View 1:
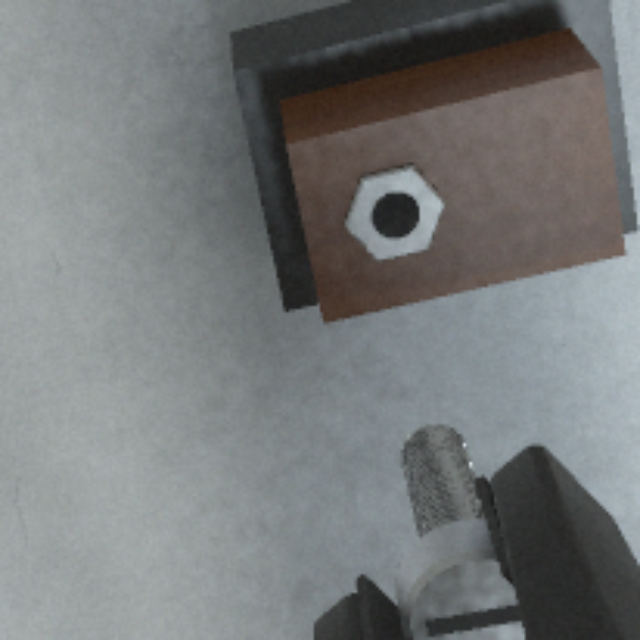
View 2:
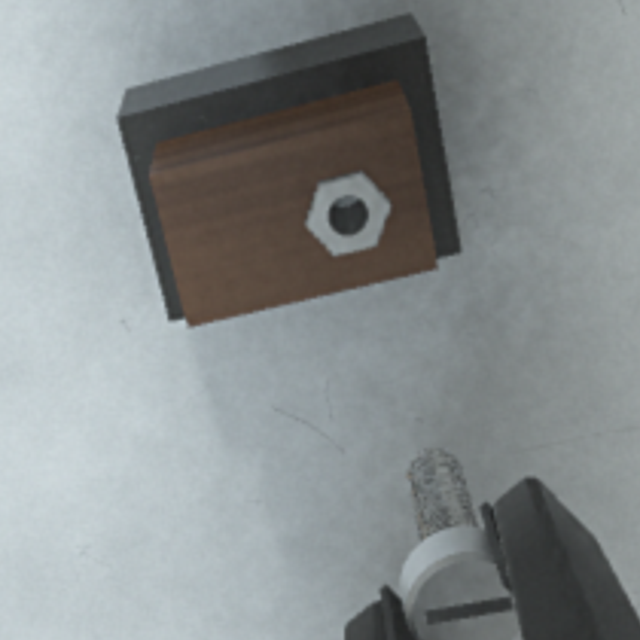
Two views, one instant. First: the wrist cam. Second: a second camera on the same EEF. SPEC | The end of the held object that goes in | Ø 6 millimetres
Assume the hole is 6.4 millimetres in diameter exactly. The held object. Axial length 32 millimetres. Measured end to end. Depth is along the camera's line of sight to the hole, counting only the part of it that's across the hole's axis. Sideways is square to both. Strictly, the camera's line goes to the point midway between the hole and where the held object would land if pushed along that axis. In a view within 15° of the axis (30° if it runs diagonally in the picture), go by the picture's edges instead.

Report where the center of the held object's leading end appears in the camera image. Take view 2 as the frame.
(434, 472)

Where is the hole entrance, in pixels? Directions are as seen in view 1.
(395, 215)

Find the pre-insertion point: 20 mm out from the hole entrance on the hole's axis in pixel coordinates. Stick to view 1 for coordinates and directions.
(410, 263)

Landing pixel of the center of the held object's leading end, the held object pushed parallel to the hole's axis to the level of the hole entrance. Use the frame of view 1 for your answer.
(361, 178)

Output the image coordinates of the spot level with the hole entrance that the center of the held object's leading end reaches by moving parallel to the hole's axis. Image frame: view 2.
(377, 246)

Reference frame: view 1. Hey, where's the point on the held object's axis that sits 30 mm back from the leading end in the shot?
(474, 608)

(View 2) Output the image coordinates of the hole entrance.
(348, 215)

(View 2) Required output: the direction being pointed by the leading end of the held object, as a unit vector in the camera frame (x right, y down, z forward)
[0.07, -0.48, 0.87]

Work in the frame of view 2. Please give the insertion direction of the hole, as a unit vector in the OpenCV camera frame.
[0.07, -0.48, 0.87]

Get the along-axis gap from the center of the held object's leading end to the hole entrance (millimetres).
89 mm

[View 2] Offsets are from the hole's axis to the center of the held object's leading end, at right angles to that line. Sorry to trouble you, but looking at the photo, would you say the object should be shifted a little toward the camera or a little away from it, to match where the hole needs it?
toward

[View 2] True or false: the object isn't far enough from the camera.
False

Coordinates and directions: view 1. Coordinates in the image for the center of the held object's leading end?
(433, 452)

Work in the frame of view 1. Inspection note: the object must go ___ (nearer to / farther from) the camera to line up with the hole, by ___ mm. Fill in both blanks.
Farther from, 6 mm

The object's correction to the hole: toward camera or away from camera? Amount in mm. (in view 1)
Away from camera, 6 mm.
